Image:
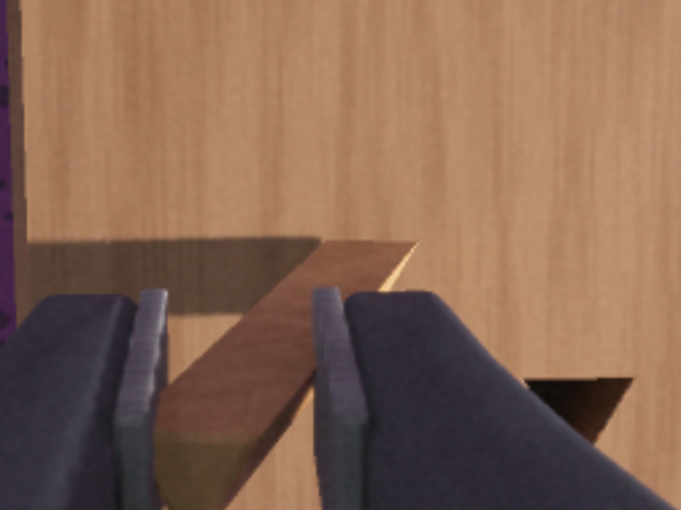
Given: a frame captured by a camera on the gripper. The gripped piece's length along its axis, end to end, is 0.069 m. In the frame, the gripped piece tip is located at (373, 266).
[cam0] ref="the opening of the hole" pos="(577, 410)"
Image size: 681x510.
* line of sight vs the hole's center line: 15°

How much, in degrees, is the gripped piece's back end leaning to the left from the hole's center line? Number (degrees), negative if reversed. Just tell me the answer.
11

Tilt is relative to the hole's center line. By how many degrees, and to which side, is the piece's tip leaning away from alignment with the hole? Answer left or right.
11 degrees, right

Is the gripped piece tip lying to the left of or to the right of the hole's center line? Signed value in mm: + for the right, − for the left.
-17.5

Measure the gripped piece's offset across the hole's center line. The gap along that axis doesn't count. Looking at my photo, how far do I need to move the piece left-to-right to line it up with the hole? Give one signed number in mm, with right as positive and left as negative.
+17.5 mm
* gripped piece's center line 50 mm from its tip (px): (258, 396)

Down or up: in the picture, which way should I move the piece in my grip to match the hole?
down

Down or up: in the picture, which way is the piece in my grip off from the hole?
up
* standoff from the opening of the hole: 3.3 mm
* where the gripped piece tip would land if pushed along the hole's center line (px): (370, 260)
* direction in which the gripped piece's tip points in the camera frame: [0.20, -0.18, 0.96]
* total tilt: 11°
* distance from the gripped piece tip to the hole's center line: 21.6 mm
